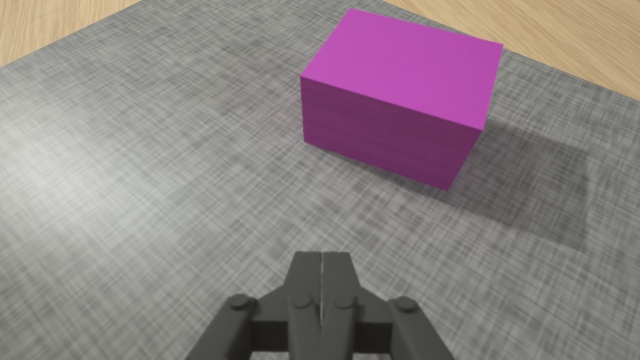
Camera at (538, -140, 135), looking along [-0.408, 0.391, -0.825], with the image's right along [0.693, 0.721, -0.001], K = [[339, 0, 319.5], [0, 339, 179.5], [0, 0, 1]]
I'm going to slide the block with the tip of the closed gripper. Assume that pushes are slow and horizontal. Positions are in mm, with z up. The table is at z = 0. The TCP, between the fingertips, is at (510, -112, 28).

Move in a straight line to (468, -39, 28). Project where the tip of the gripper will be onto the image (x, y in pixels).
(372, 95)

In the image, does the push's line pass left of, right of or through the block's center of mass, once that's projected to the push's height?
Left of it

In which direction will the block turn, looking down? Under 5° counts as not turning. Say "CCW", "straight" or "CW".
CW

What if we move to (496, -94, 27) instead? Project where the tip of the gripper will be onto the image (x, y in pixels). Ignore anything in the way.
(330, 205)

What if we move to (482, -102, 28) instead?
(287, 194)

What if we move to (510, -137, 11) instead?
(267, 333)
